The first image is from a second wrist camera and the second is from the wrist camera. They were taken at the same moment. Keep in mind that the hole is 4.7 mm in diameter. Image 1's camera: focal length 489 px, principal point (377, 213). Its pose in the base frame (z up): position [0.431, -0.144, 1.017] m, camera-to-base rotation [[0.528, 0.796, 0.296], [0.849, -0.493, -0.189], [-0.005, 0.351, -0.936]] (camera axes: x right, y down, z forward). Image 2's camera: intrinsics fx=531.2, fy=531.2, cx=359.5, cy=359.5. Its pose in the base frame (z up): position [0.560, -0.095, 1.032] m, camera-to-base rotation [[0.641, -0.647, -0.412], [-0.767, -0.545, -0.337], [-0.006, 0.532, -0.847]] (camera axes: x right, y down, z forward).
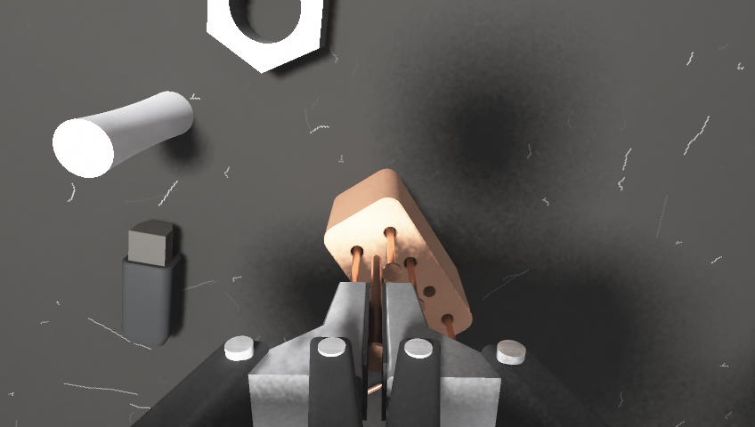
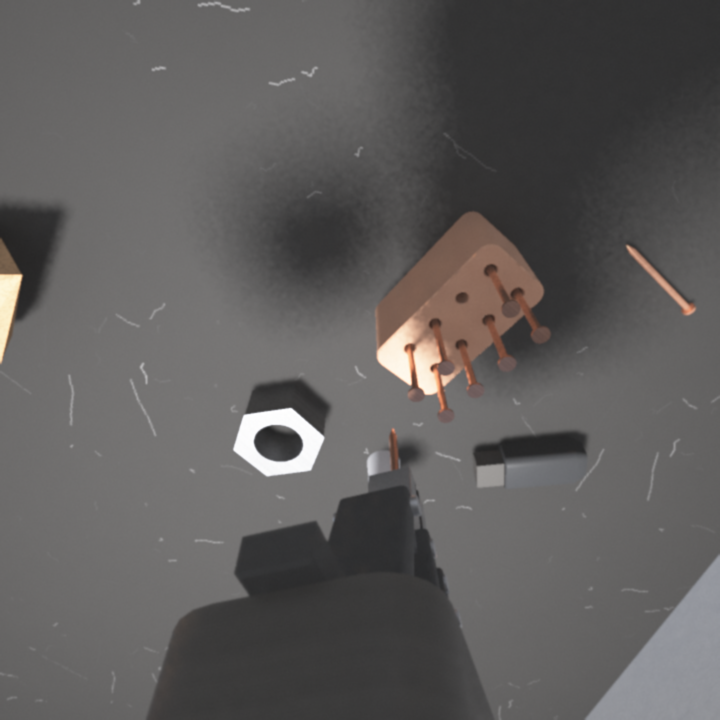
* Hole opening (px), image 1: (429, 292)
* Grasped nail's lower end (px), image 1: (376, 254)
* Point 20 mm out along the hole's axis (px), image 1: (435, 322)
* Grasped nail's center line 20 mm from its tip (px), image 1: (376, 289)
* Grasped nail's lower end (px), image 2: (392, 428)
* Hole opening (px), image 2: (462, 298)
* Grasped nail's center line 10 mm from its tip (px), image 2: (393, 449)
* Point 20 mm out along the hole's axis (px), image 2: (471, 324)
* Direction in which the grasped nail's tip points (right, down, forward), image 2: [0.02, -0.54, 0.84]
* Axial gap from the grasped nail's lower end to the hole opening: 39.0 mm
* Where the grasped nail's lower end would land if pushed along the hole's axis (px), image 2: (388, 365)
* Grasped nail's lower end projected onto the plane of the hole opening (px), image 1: (377, 206)
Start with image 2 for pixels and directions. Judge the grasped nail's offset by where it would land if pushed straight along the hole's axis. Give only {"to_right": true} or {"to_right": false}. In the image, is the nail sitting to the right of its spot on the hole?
{"to_right": false}
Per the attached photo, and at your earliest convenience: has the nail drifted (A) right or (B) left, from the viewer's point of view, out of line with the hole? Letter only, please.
B
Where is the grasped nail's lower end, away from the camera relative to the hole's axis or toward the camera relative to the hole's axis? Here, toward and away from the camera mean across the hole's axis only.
Away
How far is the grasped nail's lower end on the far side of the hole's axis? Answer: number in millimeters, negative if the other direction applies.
22.3
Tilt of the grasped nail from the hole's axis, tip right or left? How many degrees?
1 deg right
